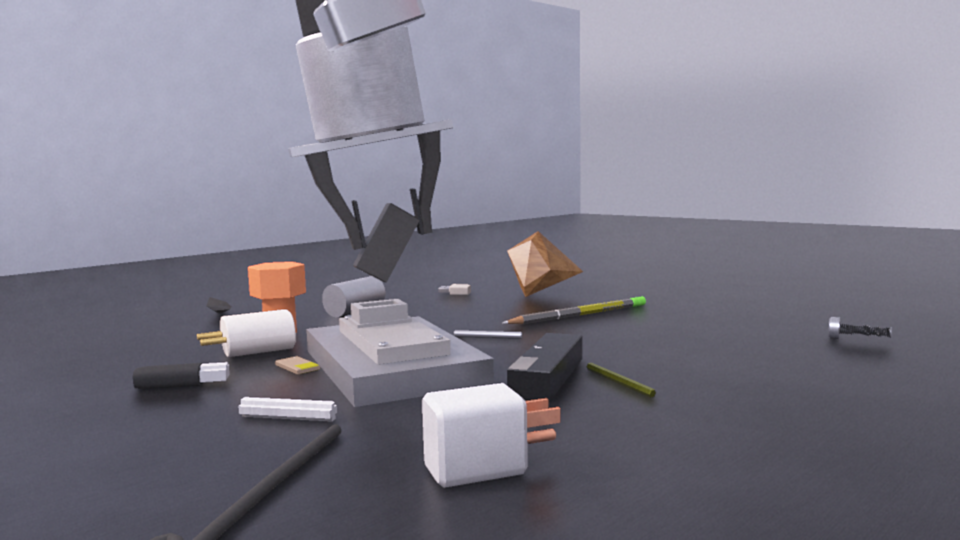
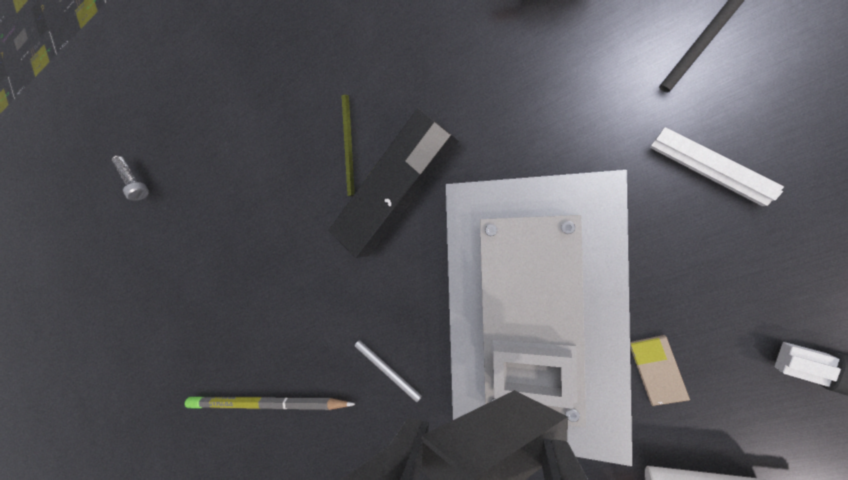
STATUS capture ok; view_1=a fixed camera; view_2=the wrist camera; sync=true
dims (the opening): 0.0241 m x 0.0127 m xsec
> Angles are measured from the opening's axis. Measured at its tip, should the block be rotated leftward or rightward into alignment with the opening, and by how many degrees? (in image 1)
Rightward, 30°
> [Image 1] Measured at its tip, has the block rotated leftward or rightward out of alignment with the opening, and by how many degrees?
Leftward, 30°
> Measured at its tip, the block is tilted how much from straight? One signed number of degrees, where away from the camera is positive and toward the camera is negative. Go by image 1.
-10°
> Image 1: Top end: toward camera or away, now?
away
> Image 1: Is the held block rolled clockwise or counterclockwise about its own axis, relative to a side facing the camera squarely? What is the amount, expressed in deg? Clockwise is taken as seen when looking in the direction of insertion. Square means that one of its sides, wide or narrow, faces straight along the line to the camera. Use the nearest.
Counterclockwise, 13°
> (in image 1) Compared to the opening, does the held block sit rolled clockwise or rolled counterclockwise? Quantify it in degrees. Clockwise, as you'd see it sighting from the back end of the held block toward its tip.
Clockwise, 4°
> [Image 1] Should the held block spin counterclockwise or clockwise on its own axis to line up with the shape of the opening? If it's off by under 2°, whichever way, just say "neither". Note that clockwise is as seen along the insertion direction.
Counterclockwise
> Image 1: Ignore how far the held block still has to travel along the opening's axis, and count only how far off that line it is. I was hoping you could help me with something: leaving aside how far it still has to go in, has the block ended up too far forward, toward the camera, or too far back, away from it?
back
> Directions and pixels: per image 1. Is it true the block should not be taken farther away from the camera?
Yes
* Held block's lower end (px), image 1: [369, 274]
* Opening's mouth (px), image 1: [378, 303]
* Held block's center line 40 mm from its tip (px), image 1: [397, 222]
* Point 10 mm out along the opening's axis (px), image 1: [378, 289]
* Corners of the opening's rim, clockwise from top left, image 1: [358, 304], [393, 300], [399, 303], [363, 307]
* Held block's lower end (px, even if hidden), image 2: [540, 416]
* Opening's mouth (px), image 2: [531, 379]
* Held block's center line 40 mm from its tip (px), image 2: [464, 462]
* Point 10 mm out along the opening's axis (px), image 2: [530, 388]
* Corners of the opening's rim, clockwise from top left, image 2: [503, 361], [561, 367], [562, 397], [504, 390]
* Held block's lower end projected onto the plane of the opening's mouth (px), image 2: [542, 394]
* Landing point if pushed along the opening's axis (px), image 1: [370, 302]
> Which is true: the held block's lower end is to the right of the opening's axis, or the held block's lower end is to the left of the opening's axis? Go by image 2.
Right
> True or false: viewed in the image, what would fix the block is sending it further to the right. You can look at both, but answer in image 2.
False
